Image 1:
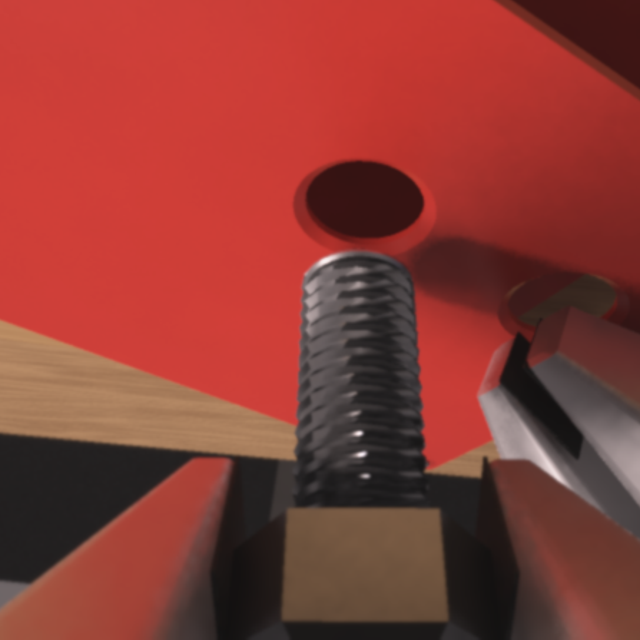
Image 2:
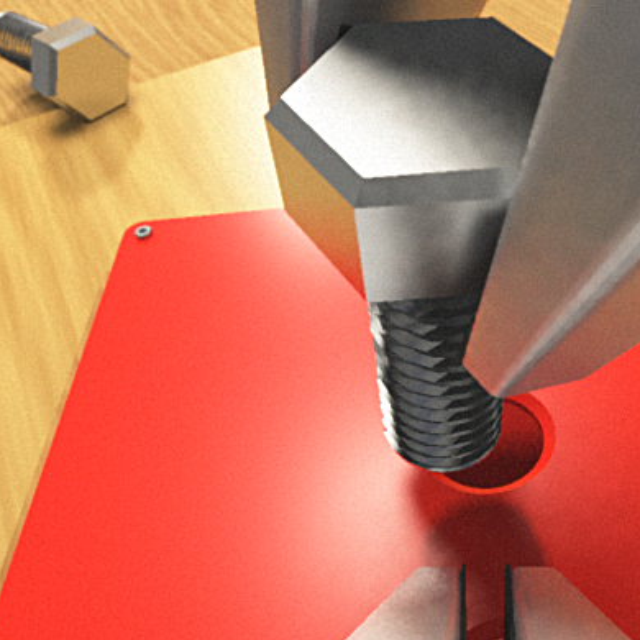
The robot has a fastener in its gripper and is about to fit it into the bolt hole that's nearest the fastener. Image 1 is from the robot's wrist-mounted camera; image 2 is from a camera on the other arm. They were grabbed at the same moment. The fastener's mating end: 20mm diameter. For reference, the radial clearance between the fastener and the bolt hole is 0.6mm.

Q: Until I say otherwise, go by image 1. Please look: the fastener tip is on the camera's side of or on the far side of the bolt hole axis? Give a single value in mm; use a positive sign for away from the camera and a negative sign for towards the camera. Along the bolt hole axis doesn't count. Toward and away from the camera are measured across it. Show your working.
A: Image 1: tip at (358, 282), bolt hole at (363, 212)
Image 2: tip at (443, 425), bolt hole at (485, 434)
Let g be the gap along the axis, d the offset away from image 1's camera, and s the offset to the right in image 1
s ≈ 0.2 mm
In image 1 it looks 12.5 mm out along the axis: 0.73 g + 0.69 d = 12.5
In image 2 it looks 2.1 mm out along the axis: 0.6 g - 0.41 d - 0.69 s = 2.1
Solving: g = 9.3 mm, d = 8.2 mm
Answer: +8.2
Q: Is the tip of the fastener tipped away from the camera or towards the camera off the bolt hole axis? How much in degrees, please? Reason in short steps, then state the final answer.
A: Tip at (358, 282)
50 mm back along its center line: (362, 572)
If it were straight, that would be at (328, 573)
The difference has a component of 3.3 px towards the camera
At about 2.15 px/mm, that's 3.3 / 2.15 = 1.5 mm
Its back end leans asin(1.5 / 50) = 2° that way, so its tip points away from the camera
Answer: away, 2°
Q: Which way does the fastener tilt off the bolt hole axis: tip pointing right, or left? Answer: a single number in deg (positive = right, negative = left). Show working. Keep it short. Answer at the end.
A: Tip at (358, 282)
50 mm back along its center line: (362, 572)
If it were straight, that would be at (328, 573)
The difference has a component of 33.0 px right
At about 7.45 px/mm, that's 33.0 / 7.45 = 4.4 mm
Its back end leans asin(4.4 / 50) = 5° that way, so its tip points left
Answer: -5
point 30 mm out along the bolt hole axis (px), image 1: (348, 357)
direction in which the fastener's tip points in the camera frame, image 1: [0.01, -0.79, 0.62]
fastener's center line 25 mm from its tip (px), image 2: (441, 326)
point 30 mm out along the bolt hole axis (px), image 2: (477, 315)
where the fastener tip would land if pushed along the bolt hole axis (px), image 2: (448, 457)
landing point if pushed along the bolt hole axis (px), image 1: (362, 242)
